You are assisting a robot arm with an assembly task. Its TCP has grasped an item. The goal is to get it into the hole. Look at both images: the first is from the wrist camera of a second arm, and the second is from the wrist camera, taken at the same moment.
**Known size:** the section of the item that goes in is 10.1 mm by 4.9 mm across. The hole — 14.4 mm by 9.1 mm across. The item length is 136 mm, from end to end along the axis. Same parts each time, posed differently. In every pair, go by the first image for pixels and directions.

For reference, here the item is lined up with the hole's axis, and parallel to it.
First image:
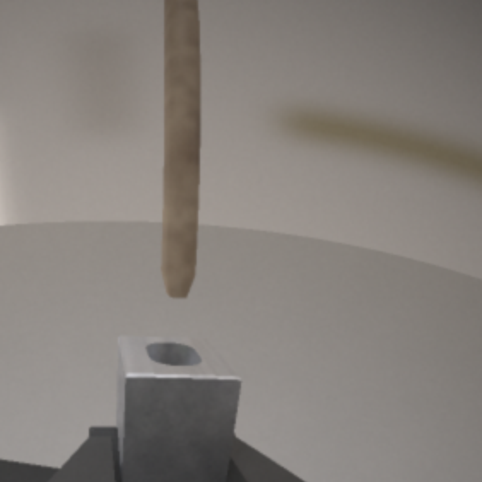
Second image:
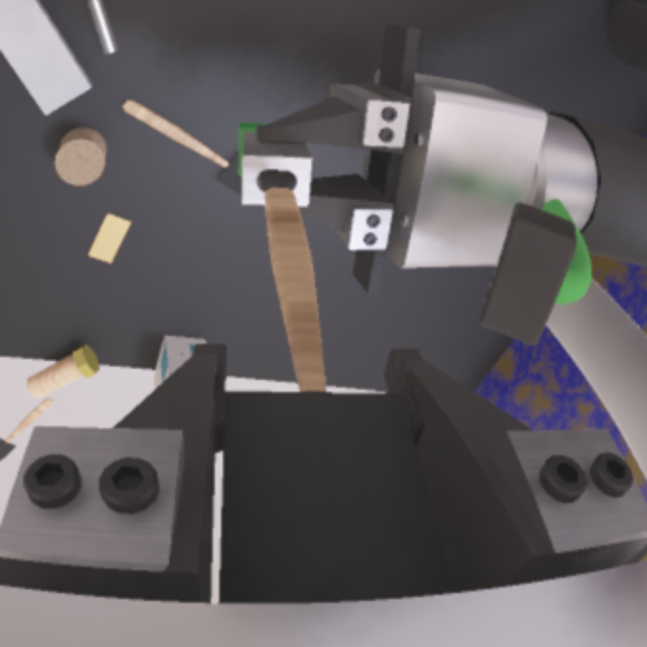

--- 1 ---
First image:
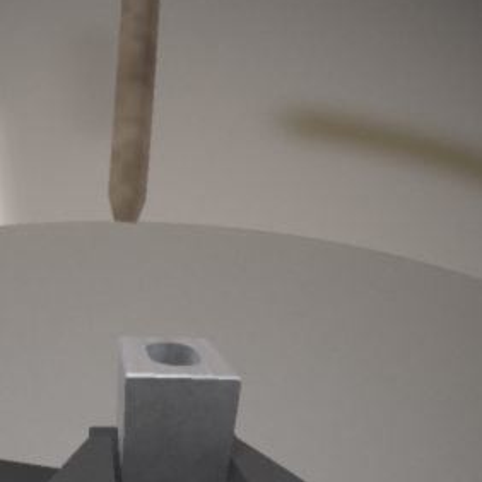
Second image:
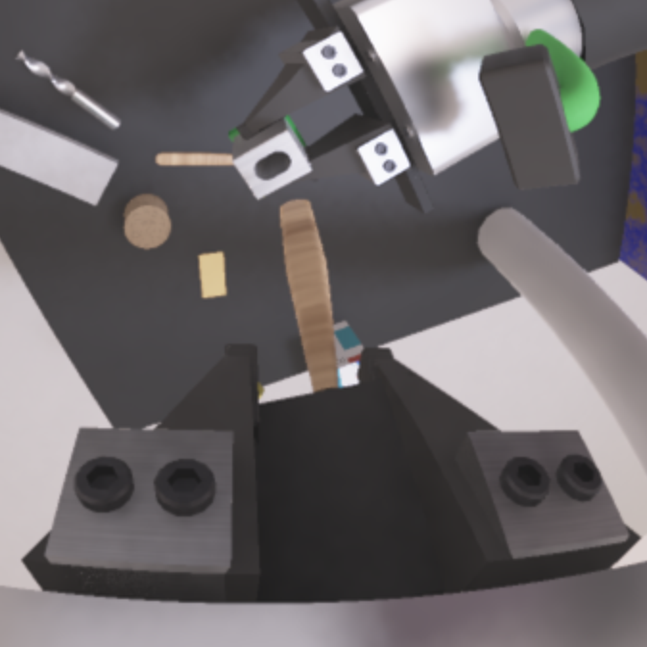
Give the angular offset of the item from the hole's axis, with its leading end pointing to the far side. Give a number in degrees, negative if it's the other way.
0
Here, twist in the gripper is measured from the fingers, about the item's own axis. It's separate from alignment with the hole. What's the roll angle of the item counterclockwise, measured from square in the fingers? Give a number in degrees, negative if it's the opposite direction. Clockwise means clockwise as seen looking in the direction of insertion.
18
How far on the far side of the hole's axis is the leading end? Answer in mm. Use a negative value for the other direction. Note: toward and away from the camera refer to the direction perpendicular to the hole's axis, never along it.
-2.9
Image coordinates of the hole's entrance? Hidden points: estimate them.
(173, 353)
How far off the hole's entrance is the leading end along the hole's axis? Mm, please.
22.4 mm
